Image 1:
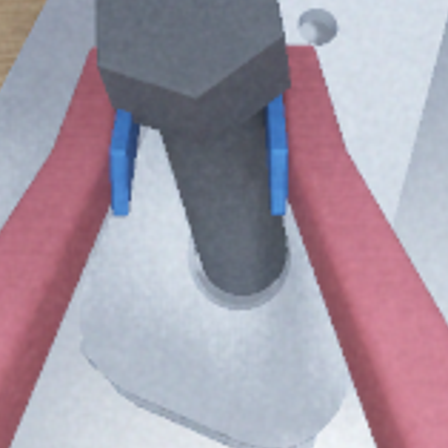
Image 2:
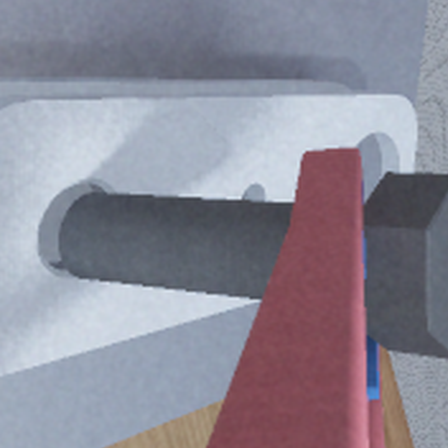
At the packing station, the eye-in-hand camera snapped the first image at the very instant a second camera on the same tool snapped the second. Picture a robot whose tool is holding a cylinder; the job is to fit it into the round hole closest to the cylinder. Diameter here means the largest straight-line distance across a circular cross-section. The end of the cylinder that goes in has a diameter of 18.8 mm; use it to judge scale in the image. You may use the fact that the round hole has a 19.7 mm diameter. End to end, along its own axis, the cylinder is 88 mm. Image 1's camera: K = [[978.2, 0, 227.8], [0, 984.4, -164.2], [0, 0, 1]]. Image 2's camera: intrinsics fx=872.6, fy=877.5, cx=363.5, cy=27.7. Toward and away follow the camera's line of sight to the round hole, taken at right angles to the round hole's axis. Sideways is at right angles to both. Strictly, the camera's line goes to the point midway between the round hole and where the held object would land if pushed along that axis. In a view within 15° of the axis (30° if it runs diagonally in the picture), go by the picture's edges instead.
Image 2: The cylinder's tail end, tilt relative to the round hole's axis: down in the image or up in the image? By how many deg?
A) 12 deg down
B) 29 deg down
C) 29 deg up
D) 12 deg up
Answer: D

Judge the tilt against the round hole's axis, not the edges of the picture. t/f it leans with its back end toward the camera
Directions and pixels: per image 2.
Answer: false

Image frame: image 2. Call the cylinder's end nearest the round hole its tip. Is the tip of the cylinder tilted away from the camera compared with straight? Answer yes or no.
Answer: no

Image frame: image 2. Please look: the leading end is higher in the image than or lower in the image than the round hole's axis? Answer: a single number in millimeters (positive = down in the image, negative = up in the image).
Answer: 0.6

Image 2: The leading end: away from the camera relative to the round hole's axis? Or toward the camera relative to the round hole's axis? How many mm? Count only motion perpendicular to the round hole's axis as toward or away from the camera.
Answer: 0.6 mm away

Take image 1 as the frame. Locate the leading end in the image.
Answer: (243, 249)

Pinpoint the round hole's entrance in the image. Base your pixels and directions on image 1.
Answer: (239, 253)

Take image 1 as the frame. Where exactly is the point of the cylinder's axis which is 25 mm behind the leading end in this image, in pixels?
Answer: (231, 196)

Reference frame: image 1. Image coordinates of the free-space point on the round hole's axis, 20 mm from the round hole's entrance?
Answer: (240, 230)

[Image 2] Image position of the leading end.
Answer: (91, 235)

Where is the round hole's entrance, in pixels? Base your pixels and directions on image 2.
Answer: (81, 227)

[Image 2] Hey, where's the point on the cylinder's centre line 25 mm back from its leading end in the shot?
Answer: (179, 242)

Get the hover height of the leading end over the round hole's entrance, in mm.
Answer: 3.4

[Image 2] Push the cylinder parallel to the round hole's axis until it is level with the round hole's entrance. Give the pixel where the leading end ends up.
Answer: (82, 231)

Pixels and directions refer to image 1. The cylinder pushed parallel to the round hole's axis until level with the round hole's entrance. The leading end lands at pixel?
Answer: (243, 253)

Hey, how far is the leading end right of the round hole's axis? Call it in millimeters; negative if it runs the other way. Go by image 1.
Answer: 0.9
